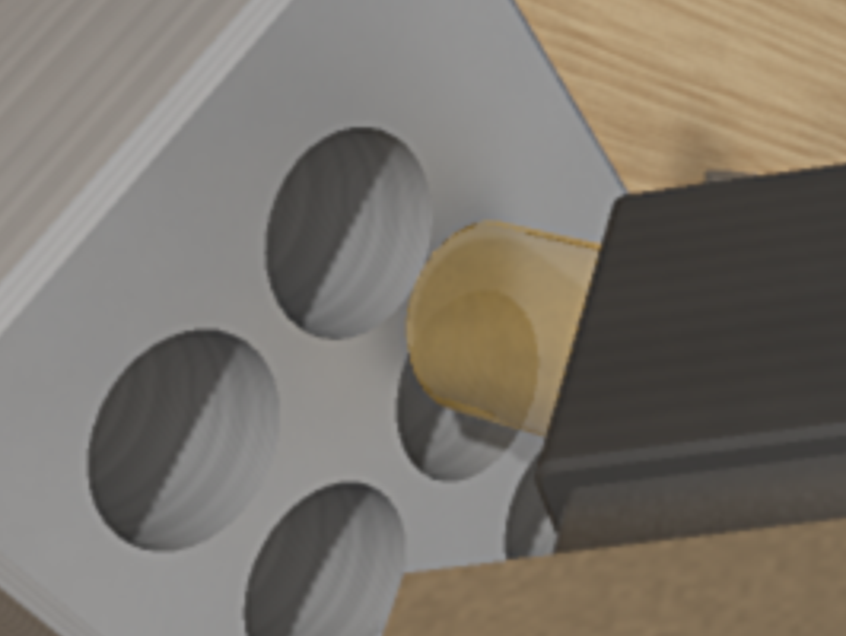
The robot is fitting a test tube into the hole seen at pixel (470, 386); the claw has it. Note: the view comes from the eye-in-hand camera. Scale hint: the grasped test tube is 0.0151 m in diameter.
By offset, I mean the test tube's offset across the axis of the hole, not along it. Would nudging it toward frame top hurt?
Yes
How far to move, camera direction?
4.0 mm away from the camera.
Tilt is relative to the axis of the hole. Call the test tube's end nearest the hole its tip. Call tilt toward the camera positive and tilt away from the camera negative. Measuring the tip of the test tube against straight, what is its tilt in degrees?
-3°
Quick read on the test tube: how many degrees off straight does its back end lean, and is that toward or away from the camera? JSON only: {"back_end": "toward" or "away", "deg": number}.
{"back_end": "toward", "deg": 3}
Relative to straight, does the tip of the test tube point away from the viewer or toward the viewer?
away
